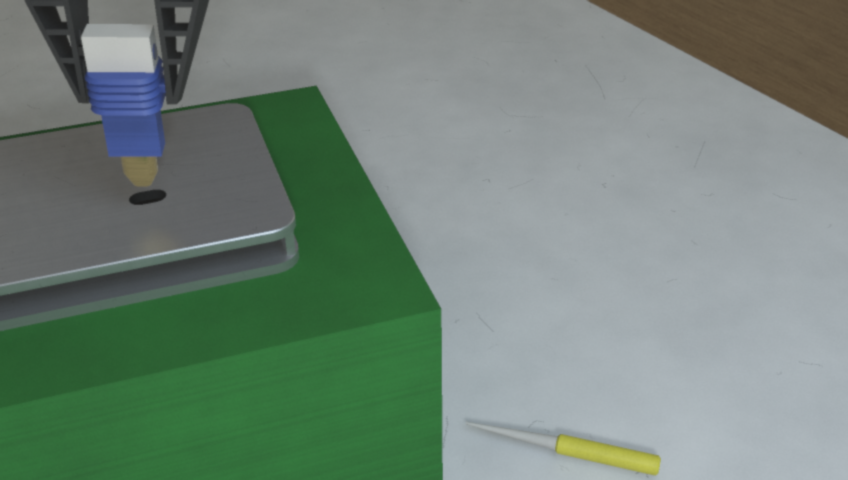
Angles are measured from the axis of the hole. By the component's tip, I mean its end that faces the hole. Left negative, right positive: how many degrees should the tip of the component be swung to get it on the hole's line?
2°
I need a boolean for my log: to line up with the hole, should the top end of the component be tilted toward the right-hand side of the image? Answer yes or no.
no
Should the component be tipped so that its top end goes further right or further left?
left
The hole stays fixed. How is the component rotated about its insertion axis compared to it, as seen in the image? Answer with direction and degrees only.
clockwise 16 degrees
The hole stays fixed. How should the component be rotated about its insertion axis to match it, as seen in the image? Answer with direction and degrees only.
counterclockwise 16 degrees
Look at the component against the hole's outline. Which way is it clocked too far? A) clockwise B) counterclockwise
A
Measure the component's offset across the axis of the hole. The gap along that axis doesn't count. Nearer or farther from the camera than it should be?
nearer
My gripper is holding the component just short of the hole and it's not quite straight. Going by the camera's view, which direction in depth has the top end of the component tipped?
Toward the camera
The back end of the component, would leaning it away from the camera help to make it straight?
Yes
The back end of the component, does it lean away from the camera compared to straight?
No
